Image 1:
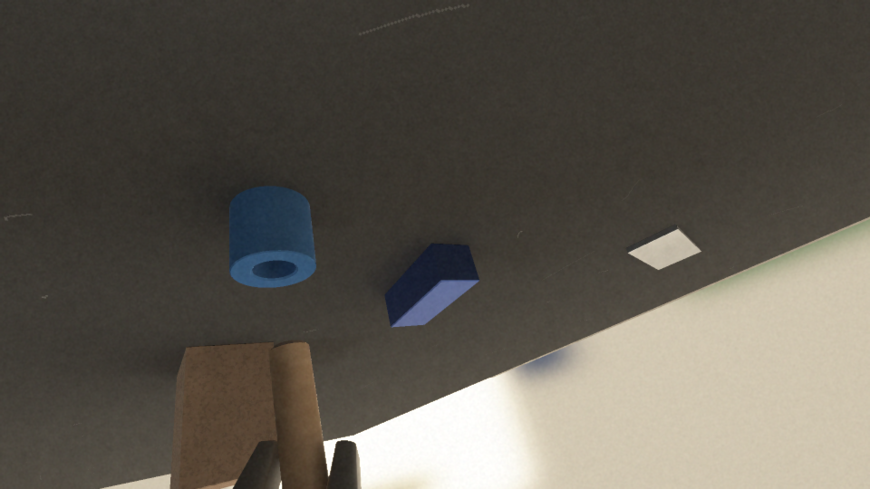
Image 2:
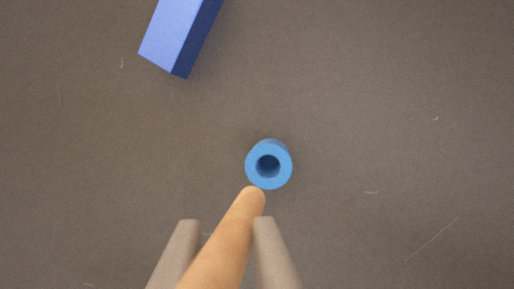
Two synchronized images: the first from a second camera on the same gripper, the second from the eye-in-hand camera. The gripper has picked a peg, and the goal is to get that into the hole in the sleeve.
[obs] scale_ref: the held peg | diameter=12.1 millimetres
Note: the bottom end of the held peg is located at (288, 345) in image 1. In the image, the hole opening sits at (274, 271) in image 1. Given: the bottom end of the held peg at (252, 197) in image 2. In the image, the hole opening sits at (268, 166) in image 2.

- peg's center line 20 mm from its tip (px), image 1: (296, 411)
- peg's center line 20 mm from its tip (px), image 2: (242, 219)
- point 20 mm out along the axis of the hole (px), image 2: (265, 176)
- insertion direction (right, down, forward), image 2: [0.12, -0.13, 0.98]
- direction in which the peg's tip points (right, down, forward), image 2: [0.18, -0.13, 0.98]
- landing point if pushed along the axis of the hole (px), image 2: (259, 177)
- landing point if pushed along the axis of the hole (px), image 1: (282, 259)
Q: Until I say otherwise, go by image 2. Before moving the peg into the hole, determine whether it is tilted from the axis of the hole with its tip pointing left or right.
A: right
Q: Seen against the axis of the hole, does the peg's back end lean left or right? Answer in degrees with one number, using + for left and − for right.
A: 3
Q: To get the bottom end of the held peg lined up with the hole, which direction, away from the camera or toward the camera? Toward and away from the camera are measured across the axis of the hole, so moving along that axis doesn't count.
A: toward
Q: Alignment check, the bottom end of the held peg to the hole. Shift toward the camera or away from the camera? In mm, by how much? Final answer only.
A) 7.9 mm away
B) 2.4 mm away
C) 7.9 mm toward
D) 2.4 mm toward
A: C
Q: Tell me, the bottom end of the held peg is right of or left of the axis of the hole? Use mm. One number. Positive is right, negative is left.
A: -3.4
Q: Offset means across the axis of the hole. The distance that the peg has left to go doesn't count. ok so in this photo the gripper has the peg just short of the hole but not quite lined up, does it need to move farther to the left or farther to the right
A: farther to the right
